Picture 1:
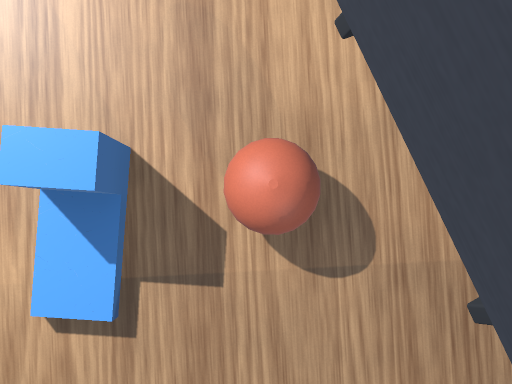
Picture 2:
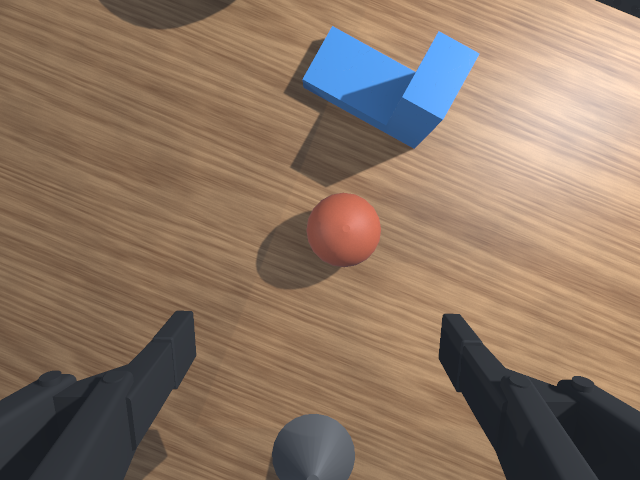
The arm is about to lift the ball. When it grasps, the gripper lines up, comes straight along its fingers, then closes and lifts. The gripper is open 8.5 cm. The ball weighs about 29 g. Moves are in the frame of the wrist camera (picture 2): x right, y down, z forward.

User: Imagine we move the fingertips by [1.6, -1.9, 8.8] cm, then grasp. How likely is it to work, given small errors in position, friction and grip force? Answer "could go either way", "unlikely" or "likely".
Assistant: unlikely
